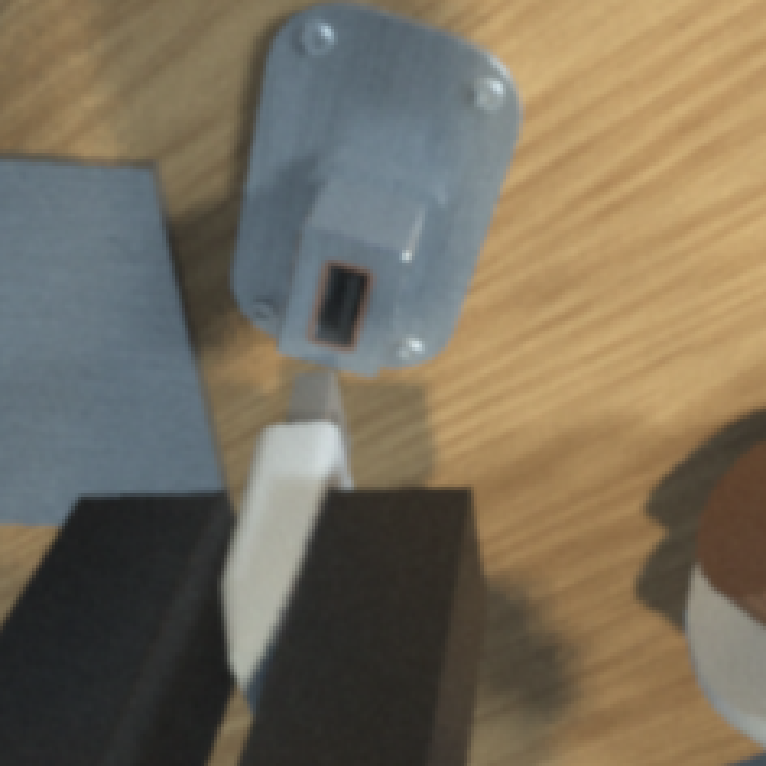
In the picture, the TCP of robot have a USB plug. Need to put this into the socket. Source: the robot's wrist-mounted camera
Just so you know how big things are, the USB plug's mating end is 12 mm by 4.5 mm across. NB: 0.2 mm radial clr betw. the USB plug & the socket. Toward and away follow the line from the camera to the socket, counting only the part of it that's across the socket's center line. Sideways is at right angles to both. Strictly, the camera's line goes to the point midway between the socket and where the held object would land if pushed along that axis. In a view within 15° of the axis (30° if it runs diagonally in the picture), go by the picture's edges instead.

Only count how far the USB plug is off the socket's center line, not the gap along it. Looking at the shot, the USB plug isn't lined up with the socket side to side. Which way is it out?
Right

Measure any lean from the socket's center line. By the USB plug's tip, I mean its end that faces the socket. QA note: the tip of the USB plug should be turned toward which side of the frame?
Right

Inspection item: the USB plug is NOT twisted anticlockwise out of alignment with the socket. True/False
False

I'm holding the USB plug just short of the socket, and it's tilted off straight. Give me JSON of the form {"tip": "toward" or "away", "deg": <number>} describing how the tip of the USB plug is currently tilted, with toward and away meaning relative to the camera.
{"tip": "away", "deg": 4}

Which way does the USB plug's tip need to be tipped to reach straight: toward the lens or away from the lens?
Toward the lens, by 4°.

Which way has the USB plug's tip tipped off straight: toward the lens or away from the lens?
Away from the lens, by 4°.

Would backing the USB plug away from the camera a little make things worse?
Yes
